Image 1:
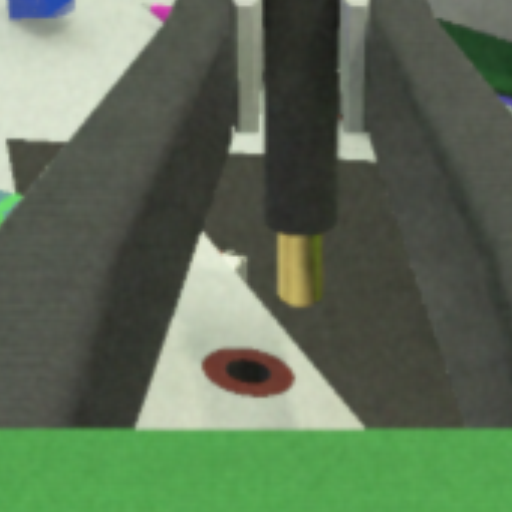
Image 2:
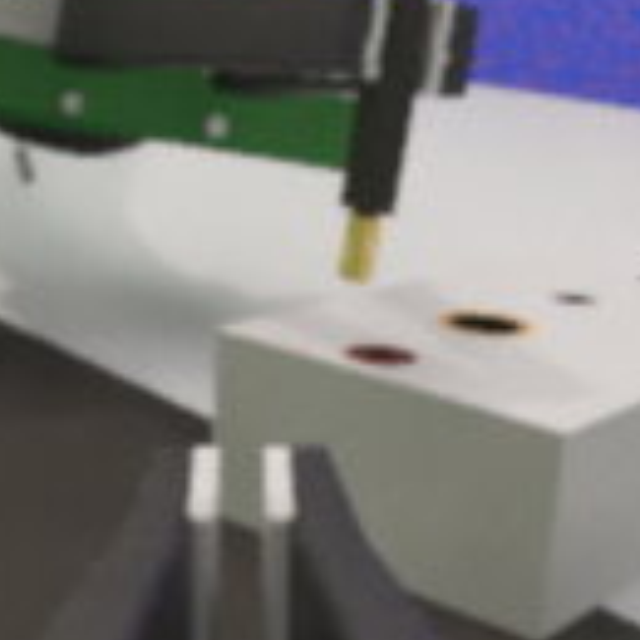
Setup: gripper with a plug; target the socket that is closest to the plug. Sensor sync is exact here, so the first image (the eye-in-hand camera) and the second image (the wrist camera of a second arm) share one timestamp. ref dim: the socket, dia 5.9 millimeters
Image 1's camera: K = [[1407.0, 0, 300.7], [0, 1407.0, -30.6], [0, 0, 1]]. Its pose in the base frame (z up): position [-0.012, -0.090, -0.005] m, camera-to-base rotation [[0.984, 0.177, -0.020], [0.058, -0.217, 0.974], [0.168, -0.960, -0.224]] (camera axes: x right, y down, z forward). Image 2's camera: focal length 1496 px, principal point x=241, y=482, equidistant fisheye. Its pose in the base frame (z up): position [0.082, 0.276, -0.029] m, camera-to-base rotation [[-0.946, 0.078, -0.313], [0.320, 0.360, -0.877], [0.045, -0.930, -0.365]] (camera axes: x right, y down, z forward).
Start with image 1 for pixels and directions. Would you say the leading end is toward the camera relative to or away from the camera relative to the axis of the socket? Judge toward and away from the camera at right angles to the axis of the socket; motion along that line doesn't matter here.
toward
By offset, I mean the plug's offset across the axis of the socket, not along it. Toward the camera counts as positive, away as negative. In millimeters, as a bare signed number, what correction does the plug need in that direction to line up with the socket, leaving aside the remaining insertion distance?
-1.3
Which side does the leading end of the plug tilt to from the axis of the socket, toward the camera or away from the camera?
away
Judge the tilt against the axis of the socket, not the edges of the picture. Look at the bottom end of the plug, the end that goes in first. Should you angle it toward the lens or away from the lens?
toward
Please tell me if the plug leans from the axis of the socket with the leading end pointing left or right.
right
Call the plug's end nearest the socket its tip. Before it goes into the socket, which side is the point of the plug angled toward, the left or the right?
It's angled toward the right.
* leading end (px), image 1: x=301, y=299
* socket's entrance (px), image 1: x=248, y=371
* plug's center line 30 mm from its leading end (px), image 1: x=301, y=72
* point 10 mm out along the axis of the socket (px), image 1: x=261, y=299
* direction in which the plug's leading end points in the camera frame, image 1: [0.00, 0.95, 0.31]
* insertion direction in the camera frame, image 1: [-0.17, 0.96, 0.22]
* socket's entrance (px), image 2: x=380, y=355
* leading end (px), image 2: x=353, y=281
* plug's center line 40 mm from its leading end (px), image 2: x=399, y=26
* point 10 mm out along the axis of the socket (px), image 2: x=385, y=293
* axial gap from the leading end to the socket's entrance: 11.7 mm
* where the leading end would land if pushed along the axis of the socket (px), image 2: x=348, y=354
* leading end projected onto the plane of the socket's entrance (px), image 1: x=285, y=383
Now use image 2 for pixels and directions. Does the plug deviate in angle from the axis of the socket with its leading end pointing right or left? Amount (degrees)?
left, 6°
